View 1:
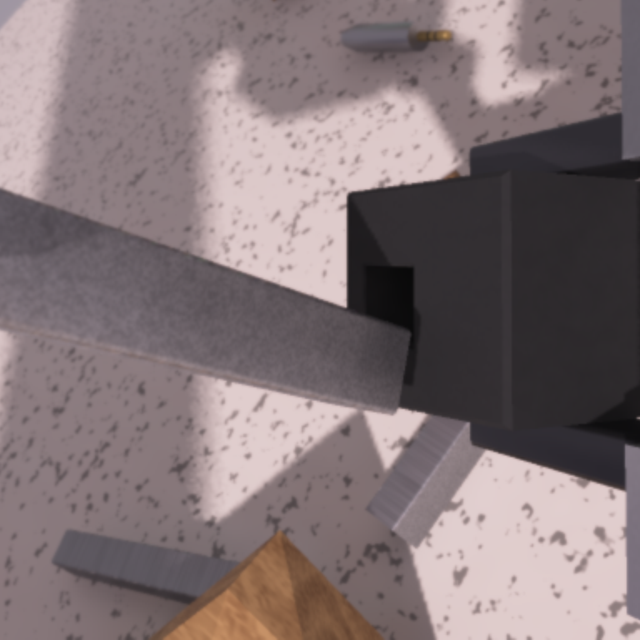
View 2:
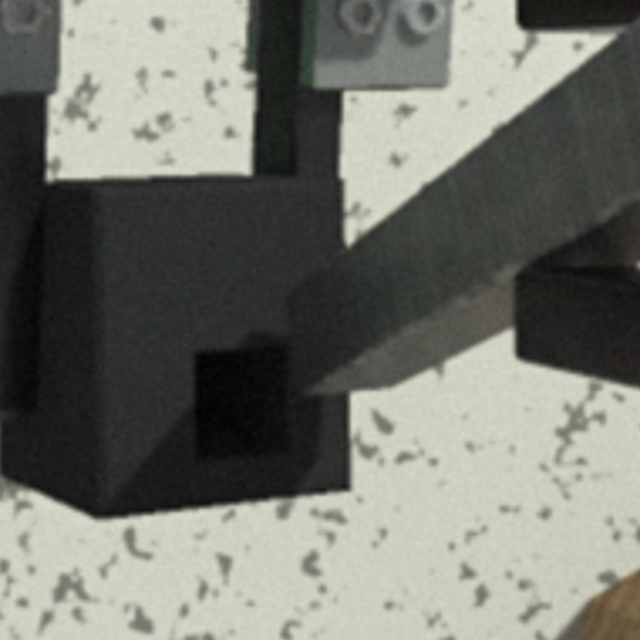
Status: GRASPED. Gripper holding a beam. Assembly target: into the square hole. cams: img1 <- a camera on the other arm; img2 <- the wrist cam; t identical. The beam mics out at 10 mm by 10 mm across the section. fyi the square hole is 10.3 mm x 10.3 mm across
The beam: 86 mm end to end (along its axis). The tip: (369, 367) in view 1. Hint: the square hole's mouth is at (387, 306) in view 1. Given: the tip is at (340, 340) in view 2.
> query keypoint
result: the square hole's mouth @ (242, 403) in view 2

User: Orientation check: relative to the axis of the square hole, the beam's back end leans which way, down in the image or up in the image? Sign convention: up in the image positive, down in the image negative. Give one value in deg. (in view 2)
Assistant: 13
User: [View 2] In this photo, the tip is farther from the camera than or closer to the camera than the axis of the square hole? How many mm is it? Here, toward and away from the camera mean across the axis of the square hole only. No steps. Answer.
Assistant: 4.9 mm farther
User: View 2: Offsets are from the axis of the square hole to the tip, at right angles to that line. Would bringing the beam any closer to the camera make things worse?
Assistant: No
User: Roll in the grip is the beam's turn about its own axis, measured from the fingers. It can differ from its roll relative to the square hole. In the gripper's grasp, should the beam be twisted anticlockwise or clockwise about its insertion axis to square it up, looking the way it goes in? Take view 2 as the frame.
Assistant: Clockwise
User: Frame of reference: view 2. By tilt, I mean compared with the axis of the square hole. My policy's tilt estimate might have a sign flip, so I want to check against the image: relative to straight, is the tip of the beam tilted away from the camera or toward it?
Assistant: The tip is tilted away from the camera.
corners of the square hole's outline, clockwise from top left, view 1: (363, 266), (412, 265), (412, 349), (363, 344)
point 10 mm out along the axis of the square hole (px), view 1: (320, 307)
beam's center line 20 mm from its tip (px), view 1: (252, 334)
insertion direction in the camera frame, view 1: [0.87, 0.02, 0.50]
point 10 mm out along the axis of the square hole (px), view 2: (294, 417)
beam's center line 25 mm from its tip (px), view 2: (425, 286)
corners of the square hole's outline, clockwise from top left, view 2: (194, 353), (287, 346), (289, 451), (197, 461)
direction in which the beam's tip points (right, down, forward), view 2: [-0.17, 0.33, 0.93]
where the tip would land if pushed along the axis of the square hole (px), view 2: (301, 332)
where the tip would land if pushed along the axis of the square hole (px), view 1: (418, 364)
